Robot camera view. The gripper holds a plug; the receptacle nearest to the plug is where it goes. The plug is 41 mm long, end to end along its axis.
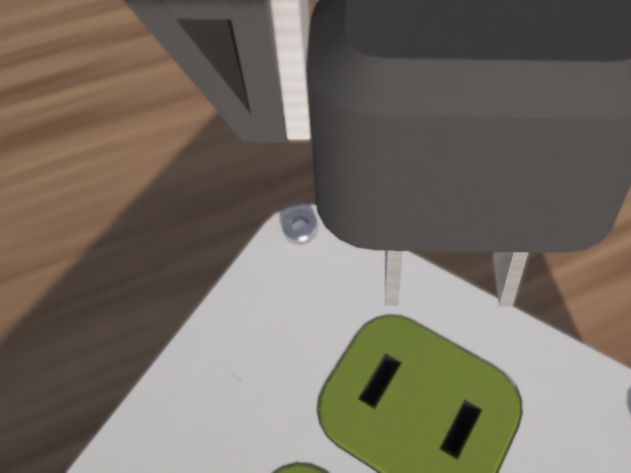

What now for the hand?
Swing the plug's rear end 3° towards the camera, pivoting on its tip. Turn it 31° clockwise, as seen from its rear end. Shift the plug 1 mm left and 4 mm towards the camera. Then push it straight in.
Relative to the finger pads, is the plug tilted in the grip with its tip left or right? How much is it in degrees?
0°
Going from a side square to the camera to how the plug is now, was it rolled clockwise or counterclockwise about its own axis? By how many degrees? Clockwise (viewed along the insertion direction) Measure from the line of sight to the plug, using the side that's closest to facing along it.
counterclockwise, 12°
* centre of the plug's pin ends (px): (446, 282)
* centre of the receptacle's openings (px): (419, 404)
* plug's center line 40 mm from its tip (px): (490, 19)
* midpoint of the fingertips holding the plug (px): (475, 115)
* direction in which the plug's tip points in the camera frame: [-0.03, 0.69, 0.72]
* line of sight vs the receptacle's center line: 19°
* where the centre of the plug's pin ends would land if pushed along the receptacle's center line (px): (430, 374)
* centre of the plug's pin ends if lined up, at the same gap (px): (434, 315)
